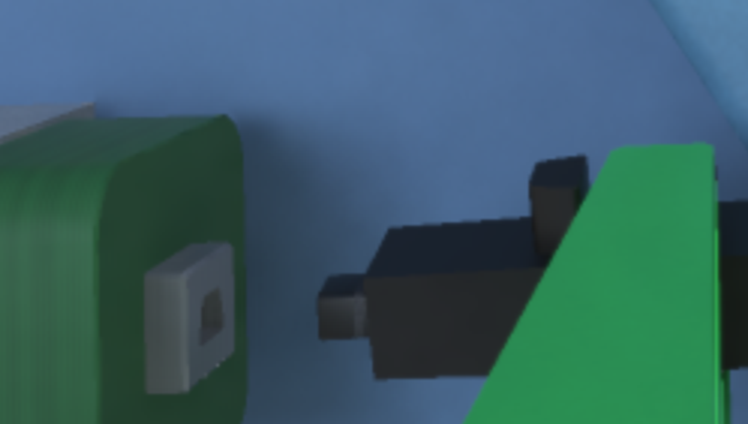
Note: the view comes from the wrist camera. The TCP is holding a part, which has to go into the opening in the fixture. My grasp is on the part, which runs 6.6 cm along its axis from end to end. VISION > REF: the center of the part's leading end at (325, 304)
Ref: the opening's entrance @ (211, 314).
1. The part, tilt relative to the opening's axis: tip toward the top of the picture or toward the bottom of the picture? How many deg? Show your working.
Tip at (325, 304)
30 mm back along its center line: (679, 285)
If it were straight, that would be at (679, 295)
The difference has a component of 9.3 px toward the top of the picture
At about 12.38 px/mm, that's 9.3 / 12.38 = 0.8 mm
Its tail end leans asin(0.8 / 30) = 2° that way, so its tip points toward the bottom of the picture
So: 2° down

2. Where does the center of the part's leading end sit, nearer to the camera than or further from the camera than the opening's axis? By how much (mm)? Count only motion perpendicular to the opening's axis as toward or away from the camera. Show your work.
Tip at (325, 304), opening at (211, 314)
Gap along the axis ≈ 14.3 mm
Pushed straight in, it lands at (158, 309)
Its miss has a component of 54.2 px nearer to the camera
Scale that way ≈ 4.1 px/mm
Offset = 54.2 / 4.1 = 13.2 mm
So: 13.2 mm nearer

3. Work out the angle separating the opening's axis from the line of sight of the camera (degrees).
71

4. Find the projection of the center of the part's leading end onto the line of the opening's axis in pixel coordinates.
(366, 310)
